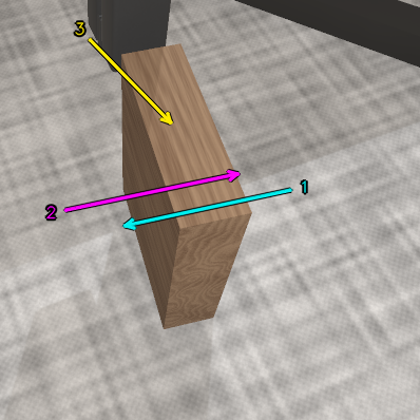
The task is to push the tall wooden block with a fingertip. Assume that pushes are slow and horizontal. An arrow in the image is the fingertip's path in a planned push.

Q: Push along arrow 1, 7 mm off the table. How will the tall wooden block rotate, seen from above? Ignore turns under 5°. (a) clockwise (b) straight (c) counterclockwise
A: c
